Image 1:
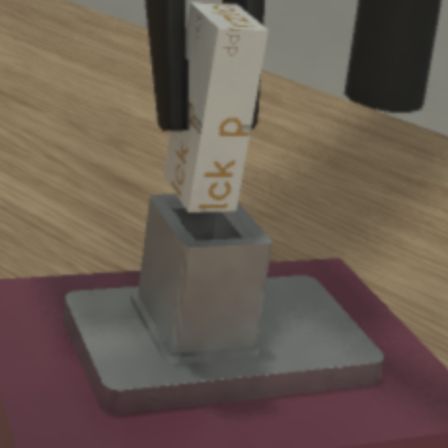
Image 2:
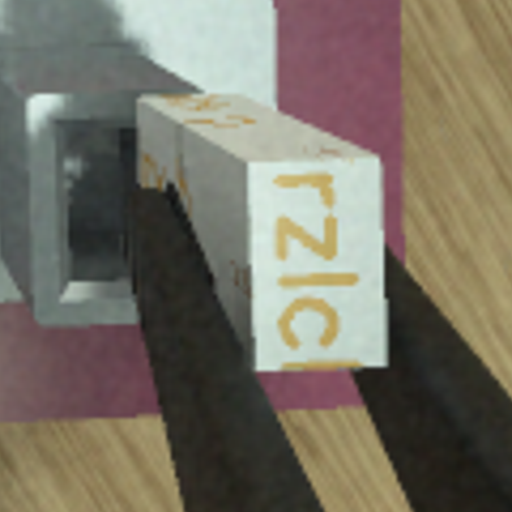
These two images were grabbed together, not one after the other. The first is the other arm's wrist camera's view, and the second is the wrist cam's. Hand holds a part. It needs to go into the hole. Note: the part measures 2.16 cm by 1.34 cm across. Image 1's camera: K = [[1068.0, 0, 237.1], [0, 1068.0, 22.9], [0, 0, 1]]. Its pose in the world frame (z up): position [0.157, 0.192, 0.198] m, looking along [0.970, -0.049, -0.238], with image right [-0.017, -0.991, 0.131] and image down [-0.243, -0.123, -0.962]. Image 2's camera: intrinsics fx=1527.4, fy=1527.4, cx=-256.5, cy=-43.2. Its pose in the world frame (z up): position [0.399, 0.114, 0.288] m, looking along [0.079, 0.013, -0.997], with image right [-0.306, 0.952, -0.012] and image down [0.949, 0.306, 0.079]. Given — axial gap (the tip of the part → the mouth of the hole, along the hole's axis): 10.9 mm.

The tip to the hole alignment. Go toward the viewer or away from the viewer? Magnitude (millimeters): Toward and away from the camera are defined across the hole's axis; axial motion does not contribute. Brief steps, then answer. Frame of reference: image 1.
Image 1: tip at (198, 193), hole at (209, 218)
Image 2: tip at (189, 174), hole at (120, 207)
Let g be the gap along the axis, d the offset away from image 1's camera, and s the offset to the right in image 1
s ≈ -3.7 mm
In image 1 it looks 6.2 mm out along the axis: 0.91 g + 0.41 d = 6.2
In image 2 it looks 9.8 mm across the axis (right is positive): -0.9 d - 0.44 s = 9.8
Solving: g = 10.9 mm, d = -9.1 mm
=> 9.1 mm away
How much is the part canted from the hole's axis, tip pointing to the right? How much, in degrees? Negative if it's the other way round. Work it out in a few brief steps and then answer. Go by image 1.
Tip at (198, 193)
50 mm back along its center line: (228, 16)
If it were straight, that would be at (222, 13)
The difference has a component of 6.0 px to the right
At about 3.89 px/mm, that's 6.0 / 3.89 = 1.5 mm
Its rear end leans asin(1.5 / 50) = 2° that way, so its tip points to the left
=> -2
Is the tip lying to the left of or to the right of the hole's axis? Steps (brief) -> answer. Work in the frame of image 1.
Tip at (198, 193), hole at (209, 218)
Gap along the axis ≈ 10.9 mm
Pushed straight in, it lands at (193, 230)
Its miss has a component of 13.4 px to the left
Scale that way ≈ 3.63 px/mm
Offset = 13.4 / 3.63 = 3.7 mm
=> left
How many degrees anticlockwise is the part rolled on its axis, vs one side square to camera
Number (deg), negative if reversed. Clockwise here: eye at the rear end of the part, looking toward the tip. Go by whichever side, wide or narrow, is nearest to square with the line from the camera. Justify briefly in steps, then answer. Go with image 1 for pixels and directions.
Across its tip, its midline runs from (175, 193) to (221, 192)
Square to the camera, that would run from (174, 189) to (223, 197)
So it's rolled about 23° anticlockwise
=> 23
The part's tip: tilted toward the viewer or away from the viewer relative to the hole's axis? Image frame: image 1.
away
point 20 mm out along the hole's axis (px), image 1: (218, 151)
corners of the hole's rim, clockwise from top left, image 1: (172, 202), (218, 200), (246, 234), (198, 237)
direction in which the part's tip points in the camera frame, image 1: [-0.16, 0.95, 0.27]
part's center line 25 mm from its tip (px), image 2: (244, 213)
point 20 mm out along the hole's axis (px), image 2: (156, 245)
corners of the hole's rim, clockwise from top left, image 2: (68, 133), (167, 128), (171, 282), (73, 286)
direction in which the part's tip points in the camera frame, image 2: [0.03, -0.04, 1.00]
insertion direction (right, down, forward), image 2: [0.01, -0.08, 1.00]
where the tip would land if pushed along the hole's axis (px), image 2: (168, 157)
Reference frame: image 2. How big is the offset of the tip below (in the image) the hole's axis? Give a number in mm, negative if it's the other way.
-7.3
